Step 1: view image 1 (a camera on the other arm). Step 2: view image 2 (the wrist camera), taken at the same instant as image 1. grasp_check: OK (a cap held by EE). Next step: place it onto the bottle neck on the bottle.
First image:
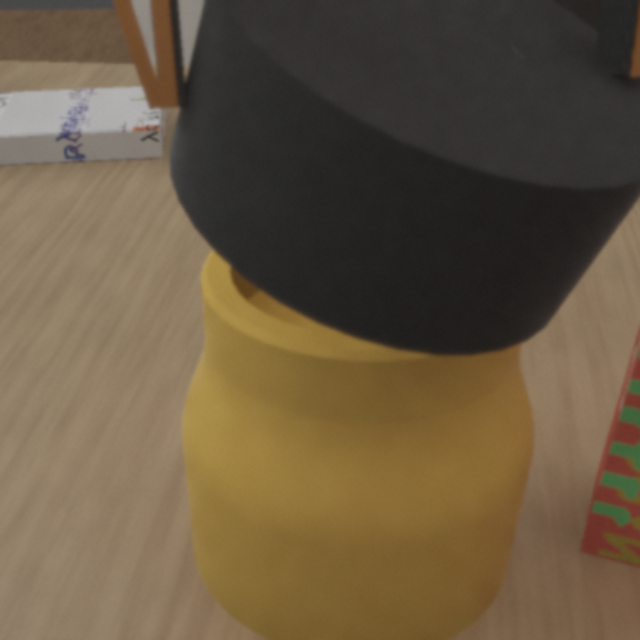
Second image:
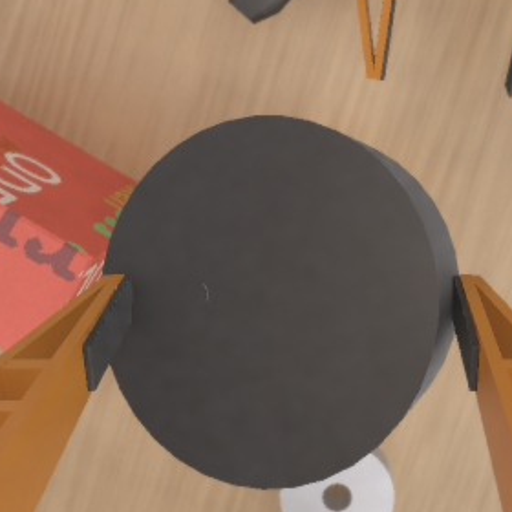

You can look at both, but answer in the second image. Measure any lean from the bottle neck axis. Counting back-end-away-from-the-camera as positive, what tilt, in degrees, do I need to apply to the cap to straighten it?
10.1 degrees
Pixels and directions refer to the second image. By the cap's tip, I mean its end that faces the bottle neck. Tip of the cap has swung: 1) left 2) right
2
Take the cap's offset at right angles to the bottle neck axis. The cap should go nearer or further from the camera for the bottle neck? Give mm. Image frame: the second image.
Further, 9.2 mm.
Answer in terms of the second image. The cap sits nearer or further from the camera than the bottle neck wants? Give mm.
Nearer, 9.2 mm.
